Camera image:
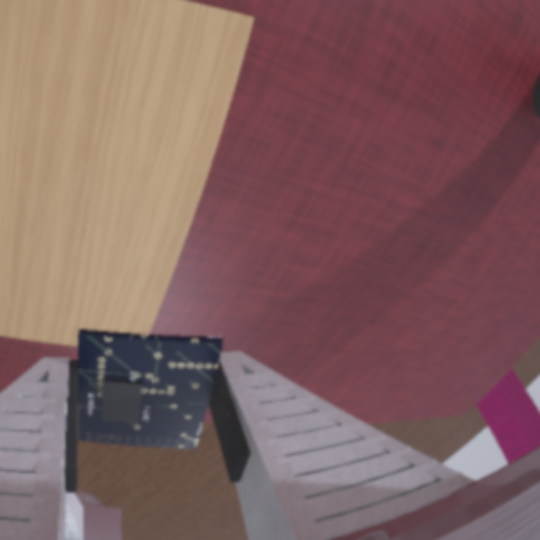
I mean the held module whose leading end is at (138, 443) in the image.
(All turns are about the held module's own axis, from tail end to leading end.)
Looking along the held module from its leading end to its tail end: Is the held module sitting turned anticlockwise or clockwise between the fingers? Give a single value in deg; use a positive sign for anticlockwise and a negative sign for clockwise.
+8
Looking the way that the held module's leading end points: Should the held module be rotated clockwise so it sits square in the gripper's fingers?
No
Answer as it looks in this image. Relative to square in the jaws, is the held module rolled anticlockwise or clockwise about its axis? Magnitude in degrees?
Clockwise, 8 degrees
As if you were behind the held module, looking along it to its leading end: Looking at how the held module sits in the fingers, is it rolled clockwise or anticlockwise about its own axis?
Clockwise
